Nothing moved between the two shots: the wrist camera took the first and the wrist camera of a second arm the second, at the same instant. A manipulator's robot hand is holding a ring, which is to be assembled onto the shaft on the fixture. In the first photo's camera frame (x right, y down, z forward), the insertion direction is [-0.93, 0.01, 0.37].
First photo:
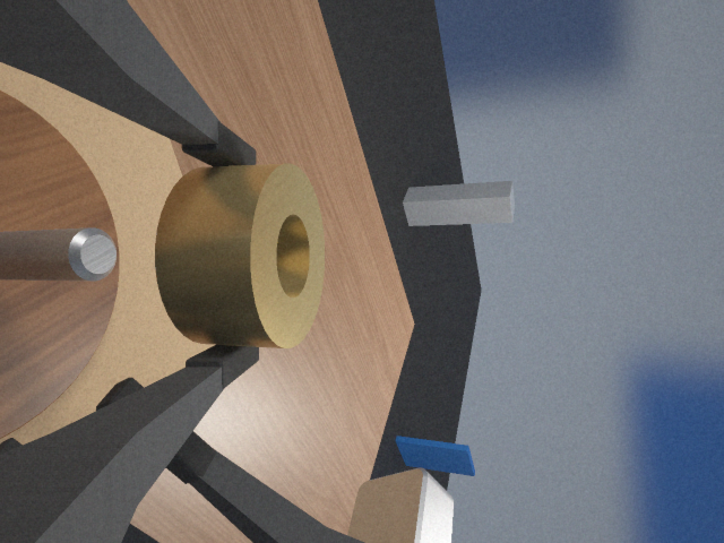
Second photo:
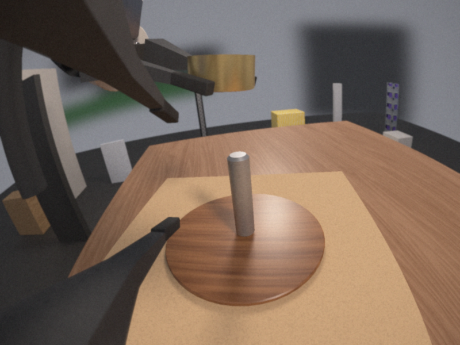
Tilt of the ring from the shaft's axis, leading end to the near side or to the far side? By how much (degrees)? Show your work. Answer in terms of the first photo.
Leading end at (212, 255)
20 mm back along its center line: (292, 256)
If it were straight, that would be at (286, 254)
The difference has a component of 6.8 px to the far side
At about 2.42 px/mm, that's 6.8 / 2.42 = 2.8 mm
Its rear end leans asin(2.8 / 20) = 8° that way, so its leading end points to the near side
Answer: 8° to the near side
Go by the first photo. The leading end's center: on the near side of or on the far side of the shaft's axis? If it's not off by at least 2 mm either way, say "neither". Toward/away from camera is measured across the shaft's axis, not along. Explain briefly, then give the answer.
The first photo: leading end at (212, 255), shaft at (98, 254)
The second photo: leading end at (221, 87), shaft at (237, 154)
Let g be the gap along the axis, d the offset away from the first photo's camera, and s the offset downward in the first photo
s ≈ 0.7 mm
In the first photo it looks 23.1 mm out along the axis: 0.62 g + 0.78 d = 23.1
In the second photo it looks 42.9 mm out along the axis: 0.94 g - 0.19 d - 0.29 s = 42.9
Solving: g = 44.7 mm, d = -5.9 mm
Answer: near side
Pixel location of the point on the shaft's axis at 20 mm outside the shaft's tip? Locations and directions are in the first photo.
(153, 253)
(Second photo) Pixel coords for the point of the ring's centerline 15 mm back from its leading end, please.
(221, 63)
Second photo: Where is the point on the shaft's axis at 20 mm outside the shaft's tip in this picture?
(234, 125)
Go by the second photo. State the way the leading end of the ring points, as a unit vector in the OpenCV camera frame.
[0.00, 0.87, 0.50]
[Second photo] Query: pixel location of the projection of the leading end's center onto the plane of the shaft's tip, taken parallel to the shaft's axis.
(229, 153)
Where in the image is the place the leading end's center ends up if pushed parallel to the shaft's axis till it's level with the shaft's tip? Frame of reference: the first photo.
(78, 257)
